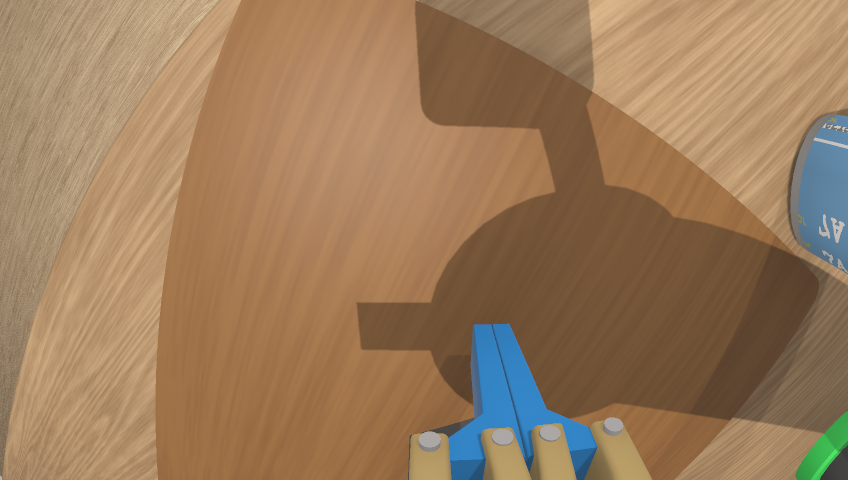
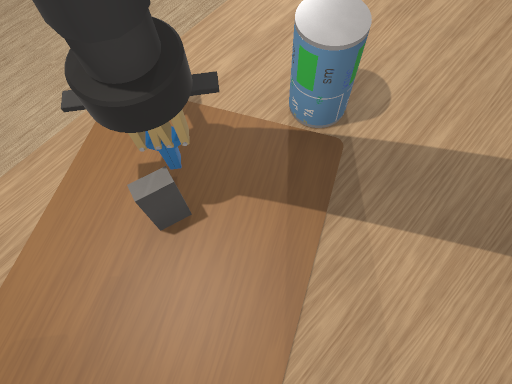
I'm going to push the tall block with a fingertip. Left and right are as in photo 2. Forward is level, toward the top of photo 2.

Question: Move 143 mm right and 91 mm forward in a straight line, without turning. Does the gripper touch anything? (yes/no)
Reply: yes
